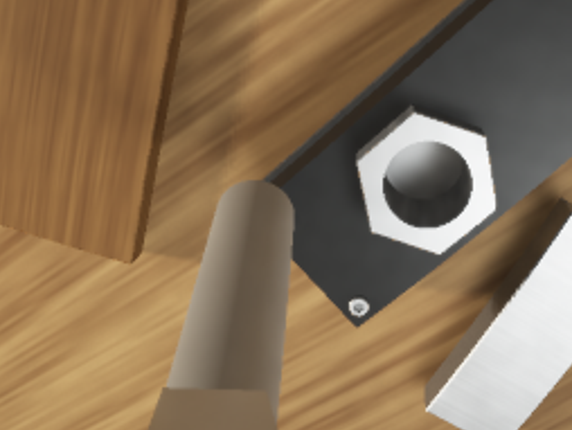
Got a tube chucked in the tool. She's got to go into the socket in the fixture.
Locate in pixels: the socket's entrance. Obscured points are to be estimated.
(427, 185)
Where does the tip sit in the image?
(255, 215)
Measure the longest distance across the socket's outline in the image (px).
90
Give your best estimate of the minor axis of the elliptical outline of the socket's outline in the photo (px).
87
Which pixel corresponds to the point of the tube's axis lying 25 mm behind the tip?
(246, 266)
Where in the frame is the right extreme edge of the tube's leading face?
(293, 221)
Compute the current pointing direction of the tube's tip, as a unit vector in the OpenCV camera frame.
[0.12, -0.40, 0.91]
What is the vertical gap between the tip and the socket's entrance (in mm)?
12
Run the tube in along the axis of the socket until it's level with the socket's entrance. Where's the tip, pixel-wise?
(262, 201)
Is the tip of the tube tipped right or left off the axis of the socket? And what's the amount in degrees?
6 degrees left
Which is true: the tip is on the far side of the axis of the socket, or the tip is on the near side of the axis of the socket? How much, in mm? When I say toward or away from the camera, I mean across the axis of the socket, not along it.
13 mm to the far side
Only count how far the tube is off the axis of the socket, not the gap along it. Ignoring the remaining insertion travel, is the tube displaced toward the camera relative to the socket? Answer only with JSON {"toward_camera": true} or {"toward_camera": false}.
{"toward_camera": false}
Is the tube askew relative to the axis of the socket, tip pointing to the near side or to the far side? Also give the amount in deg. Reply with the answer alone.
8 degrees to the near side
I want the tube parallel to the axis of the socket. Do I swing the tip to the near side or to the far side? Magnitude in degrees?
8 degrees to the far side
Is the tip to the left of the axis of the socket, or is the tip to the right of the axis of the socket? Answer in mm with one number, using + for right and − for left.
-42
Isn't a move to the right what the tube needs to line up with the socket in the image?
Yes
